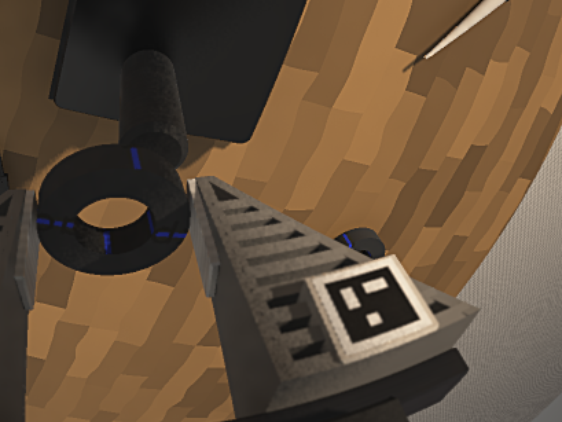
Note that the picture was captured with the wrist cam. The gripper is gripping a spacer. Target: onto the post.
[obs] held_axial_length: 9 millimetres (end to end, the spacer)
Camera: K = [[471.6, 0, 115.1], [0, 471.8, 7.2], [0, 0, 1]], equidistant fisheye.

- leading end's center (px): (111,201)
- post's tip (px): (153,154)
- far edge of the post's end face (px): (153,175)
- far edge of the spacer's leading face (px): (113,248)
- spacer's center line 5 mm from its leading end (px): (113,215)
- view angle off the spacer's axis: 42.2°
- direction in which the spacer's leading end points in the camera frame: [-0.09, -0.32, 0.94]
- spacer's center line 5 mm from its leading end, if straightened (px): (110,215)
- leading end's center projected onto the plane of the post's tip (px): (112,169)
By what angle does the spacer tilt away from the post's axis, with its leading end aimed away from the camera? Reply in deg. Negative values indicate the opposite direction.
+1.2
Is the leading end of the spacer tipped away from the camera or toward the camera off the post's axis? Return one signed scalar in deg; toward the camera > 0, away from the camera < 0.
-1.2
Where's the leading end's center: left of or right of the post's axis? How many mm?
10.8 mm left
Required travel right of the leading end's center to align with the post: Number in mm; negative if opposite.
+10.8
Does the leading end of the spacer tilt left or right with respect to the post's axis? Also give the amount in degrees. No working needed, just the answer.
6.5° left
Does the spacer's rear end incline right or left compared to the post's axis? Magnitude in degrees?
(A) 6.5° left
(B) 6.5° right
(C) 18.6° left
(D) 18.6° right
B
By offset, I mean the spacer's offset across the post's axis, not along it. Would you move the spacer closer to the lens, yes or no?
Yes
